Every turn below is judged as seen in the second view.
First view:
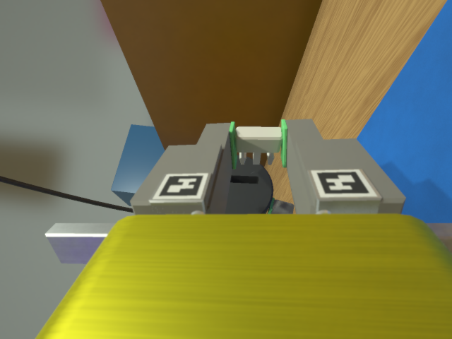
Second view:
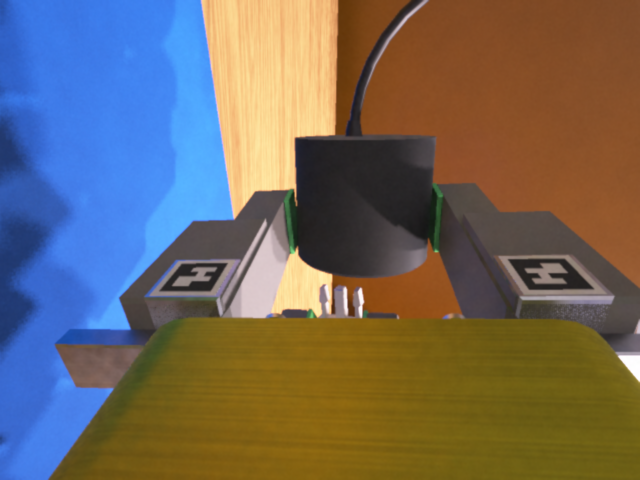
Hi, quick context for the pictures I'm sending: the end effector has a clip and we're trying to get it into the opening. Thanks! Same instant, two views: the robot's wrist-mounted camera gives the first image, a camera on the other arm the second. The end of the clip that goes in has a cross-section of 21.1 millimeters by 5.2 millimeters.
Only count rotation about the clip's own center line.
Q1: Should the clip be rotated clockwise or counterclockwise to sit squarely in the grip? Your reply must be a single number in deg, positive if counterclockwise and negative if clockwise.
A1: 0
